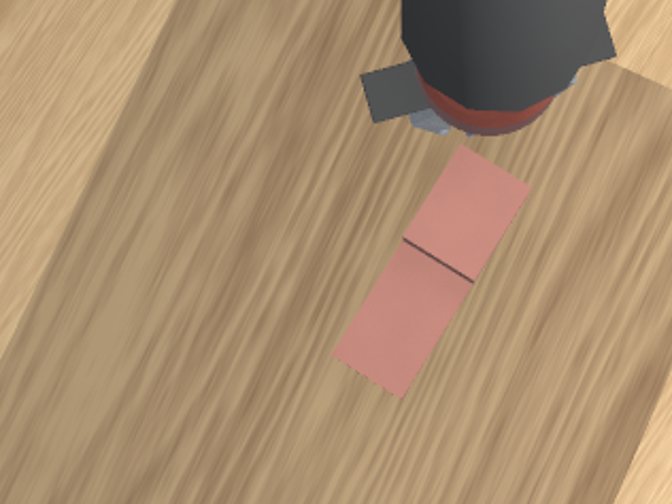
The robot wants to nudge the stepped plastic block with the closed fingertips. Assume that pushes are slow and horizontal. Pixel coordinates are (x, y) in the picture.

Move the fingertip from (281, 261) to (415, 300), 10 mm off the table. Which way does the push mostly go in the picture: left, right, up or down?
right

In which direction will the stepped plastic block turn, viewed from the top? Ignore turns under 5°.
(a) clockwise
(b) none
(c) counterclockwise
c
